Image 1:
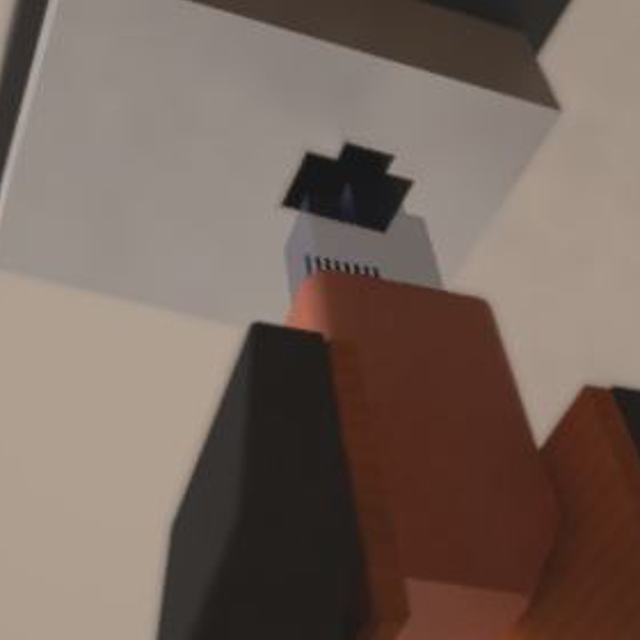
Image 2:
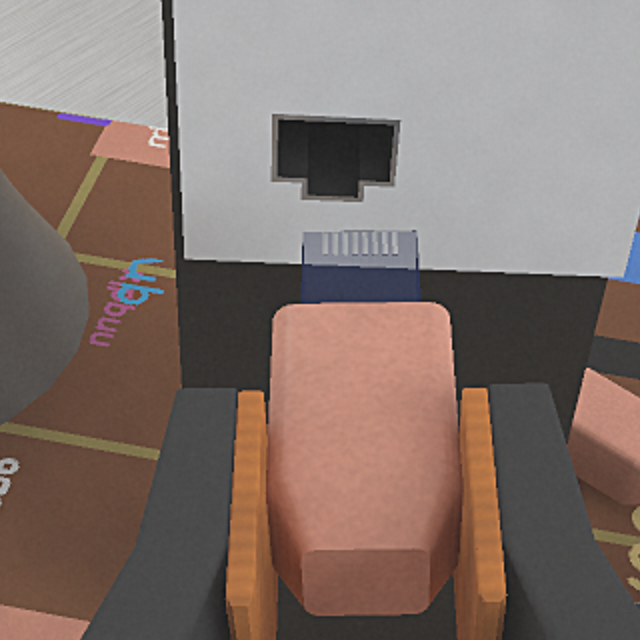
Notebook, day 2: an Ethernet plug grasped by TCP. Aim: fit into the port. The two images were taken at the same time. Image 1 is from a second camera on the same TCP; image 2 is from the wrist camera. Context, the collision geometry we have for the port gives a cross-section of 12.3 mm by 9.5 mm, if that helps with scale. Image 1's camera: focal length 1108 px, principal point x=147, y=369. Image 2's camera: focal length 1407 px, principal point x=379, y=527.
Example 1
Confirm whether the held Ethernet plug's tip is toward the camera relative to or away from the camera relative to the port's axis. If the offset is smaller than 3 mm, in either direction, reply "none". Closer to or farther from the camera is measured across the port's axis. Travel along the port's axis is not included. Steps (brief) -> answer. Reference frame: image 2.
Image 2: tip at x=360, y=255, port at x=334, y=151
Image 1: tip at x=352, y=231, port at x=346, y=193
Let g be the gap along the axis, d the offset away from image 2's camera, and s the offset to the right in image 2
s ≈ 2.6 mm
In image 2 it looks 10.4 mm out along the axis: 0.57 g + 0.82 d - 0.01 s = 10.4
In image 1 it looks 3.7 mm out along the axis: 0.6 g - 0.69 d - 0.41 s = 3.7
Solving: g = 12.5 mm, d = 4.0 mm
So: Away

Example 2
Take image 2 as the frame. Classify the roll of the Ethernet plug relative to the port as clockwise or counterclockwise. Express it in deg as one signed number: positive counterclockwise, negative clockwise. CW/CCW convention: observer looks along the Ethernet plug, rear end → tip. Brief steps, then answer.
Across its tip, its midline runs from x=304, y=256 to x=416, y=254
Matched to the port, that would run from x=304, y=253 to x=416, y=257
So it's rolled about 4° counterclockwise
So: 4

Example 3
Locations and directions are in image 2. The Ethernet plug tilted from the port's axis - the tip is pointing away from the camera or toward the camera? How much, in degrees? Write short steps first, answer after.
Tip at x=360, y=255
30 mm back along its center line: x=364, y=468
If it were straight, that would be at x=364, y=468
The difference has a component of 0.0 px toward the camera
At about 7.61 px/mm, that's 0.0 / 7.61 = 0.0 mm
Its rear end leans asin(0.0 / 30) = 0° that way
So: 0°

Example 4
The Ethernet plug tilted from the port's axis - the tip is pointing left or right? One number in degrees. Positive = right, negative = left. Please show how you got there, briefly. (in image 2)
Tip at x=360, y=255
30 mm back along its center line: x=364, y=468
If it were straight, that would be at x=364, y=468
The difference has a component of 0.0 px left
At about 11.17 px/mm, that's 0.0 / 11.17 = 0.0 mm
Its rear end leans asin(0.0 / 30) = 0° that way
So: 0
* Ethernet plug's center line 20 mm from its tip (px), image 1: x=383, y=380
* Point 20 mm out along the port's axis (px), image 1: x=373, y=319
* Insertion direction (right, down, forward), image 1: [0.01, -0.70, 0.71]
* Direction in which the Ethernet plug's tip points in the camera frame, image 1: [0.01, -0.70, 0.71]
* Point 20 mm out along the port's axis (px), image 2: x=334, y=271
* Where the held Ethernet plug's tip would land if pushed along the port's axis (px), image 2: x=359, y=182
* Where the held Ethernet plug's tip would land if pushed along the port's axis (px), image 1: x=337, y=157

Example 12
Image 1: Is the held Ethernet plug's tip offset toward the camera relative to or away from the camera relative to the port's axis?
Toward

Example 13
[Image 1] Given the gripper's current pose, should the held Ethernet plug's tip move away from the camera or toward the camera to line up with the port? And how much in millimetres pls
4.7 mm away

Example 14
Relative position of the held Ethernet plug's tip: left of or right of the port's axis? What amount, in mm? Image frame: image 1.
0.2 mm left

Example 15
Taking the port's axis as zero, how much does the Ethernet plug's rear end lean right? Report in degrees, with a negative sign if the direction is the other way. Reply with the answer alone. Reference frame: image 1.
0
